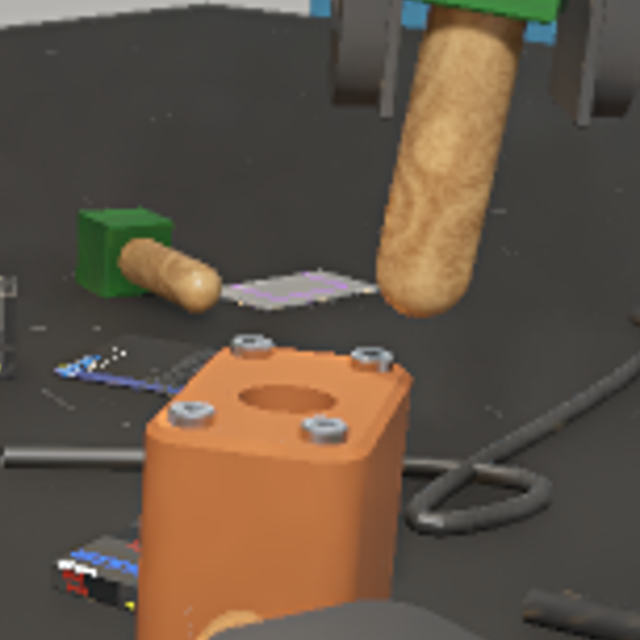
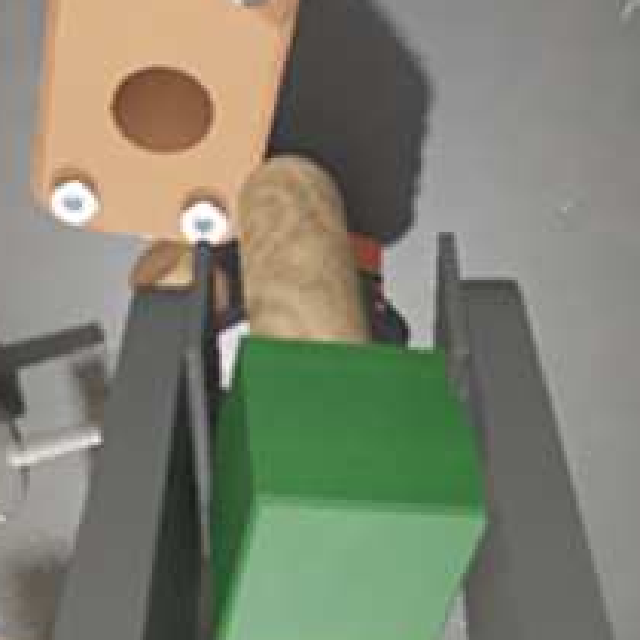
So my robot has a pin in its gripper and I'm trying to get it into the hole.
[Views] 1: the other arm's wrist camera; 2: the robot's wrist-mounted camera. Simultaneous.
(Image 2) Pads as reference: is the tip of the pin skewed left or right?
left
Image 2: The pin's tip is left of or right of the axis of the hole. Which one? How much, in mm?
right, 14 mm
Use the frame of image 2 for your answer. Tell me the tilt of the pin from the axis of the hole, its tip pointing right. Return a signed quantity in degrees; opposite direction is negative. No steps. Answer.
-6.2
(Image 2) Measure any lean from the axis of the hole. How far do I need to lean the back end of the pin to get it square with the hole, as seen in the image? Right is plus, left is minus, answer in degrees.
-6.2°
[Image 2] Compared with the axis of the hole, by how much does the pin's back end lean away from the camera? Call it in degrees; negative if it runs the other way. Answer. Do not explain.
-0.8
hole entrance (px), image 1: (288, 398)
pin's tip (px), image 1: (413, 314)
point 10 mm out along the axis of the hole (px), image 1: (294, 319)
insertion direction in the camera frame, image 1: [-0.03, 0.91, 0.41]
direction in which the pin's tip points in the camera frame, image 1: [-0.14, 0.90, 0.42]
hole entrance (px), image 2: (162, 111)
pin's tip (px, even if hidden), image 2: (283, 179)
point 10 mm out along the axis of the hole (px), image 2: (154, 160)
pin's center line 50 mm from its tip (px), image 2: (344, 544)
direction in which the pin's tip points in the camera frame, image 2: [-0.10, -0.60, 0.79]
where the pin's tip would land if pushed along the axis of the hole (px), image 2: (285, 121)
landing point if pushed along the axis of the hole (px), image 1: (404, 408)
